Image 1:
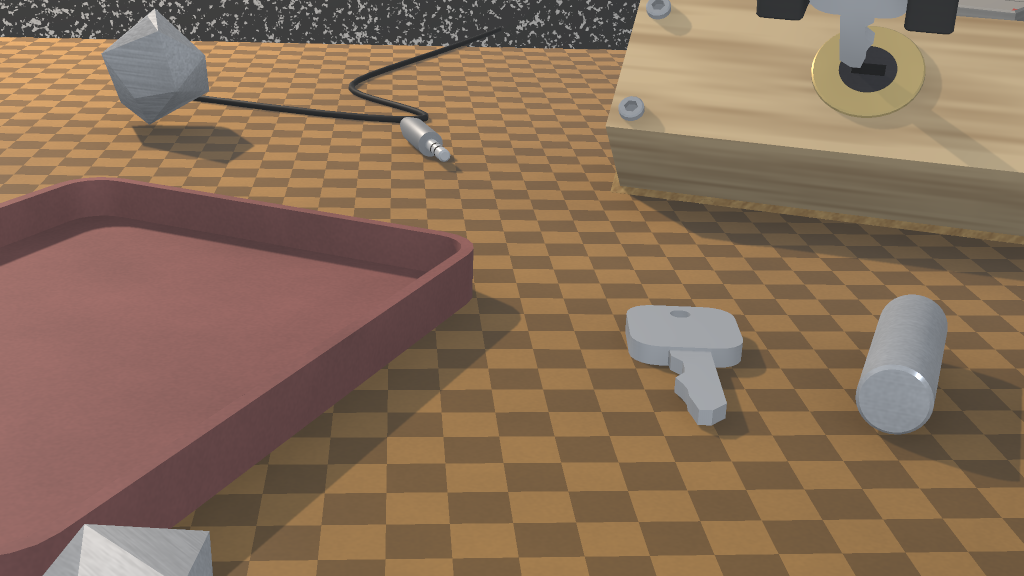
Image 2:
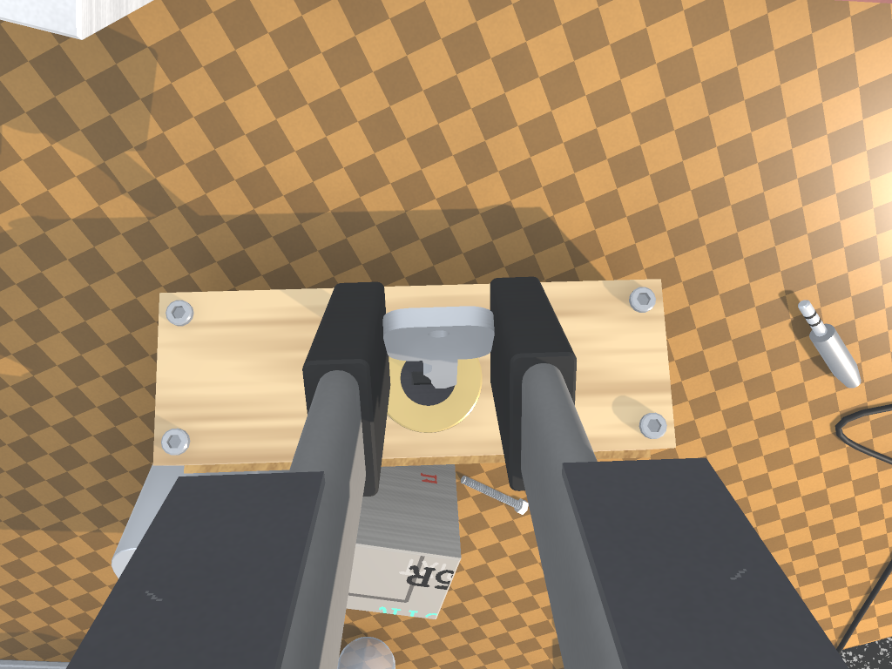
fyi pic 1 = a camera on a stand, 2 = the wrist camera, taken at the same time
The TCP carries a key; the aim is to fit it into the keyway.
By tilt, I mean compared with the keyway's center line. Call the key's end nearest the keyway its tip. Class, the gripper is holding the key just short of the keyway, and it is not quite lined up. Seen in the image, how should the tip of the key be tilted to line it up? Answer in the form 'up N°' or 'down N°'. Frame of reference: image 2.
up 9°
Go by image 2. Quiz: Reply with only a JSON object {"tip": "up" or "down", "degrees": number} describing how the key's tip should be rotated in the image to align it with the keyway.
{"tip": "up", "degrees": 9}
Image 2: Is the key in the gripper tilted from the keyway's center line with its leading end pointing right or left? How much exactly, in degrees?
Right, 1 degree
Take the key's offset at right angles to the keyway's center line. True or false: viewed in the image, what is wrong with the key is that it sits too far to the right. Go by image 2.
True
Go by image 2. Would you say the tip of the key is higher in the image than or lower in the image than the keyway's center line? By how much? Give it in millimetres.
Lower, 1 mm
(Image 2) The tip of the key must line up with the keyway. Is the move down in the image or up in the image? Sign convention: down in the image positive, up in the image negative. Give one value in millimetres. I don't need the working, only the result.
-1
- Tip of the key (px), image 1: [856, 62]
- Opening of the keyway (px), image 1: [867, 69]
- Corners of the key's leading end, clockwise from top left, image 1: [852, 56], [862, 57], [860, 68], [850, 67]
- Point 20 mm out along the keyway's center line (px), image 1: [871, 16]
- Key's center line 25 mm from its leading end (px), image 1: [858, 10]
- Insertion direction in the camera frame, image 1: [0.20, 0.45, 0.87]
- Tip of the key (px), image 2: [440, 382]
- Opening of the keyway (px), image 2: [428, 377]
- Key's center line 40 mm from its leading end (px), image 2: [438, 328]
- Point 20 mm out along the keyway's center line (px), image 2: [427, 367]
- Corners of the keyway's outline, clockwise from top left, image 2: [411, 371], [444, 370], [445, 384], [411, 385]
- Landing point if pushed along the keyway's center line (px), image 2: [440, 383]
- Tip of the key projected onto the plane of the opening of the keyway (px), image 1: [856, 63]
